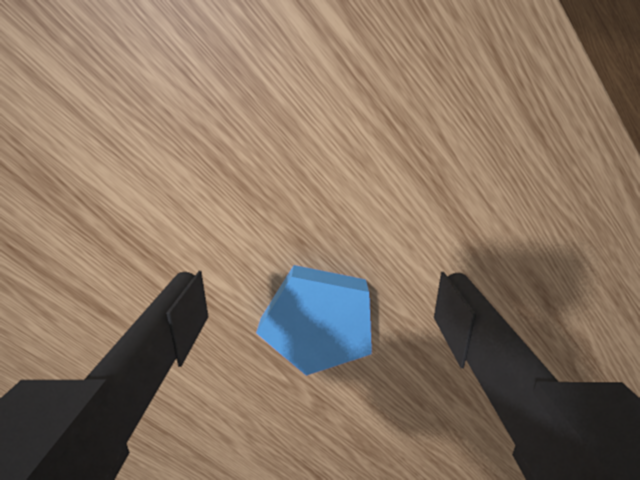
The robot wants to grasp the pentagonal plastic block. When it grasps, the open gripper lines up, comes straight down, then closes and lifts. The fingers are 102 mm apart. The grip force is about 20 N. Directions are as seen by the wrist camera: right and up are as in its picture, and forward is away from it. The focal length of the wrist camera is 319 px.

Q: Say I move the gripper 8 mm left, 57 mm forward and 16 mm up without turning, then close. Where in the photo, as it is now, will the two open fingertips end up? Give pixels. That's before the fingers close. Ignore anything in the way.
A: [225, 252] and [390, 252]

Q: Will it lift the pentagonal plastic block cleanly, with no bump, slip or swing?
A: No.

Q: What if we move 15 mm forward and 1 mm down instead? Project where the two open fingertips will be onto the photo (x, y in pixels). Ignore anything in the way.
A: [216, 291] and [425, 292]

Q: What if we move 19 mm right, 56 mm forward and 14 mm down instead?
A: [269, 301] and [434, 301]

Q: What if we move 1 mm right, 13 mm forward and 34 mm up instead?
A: [218, 219] and [429, 220]
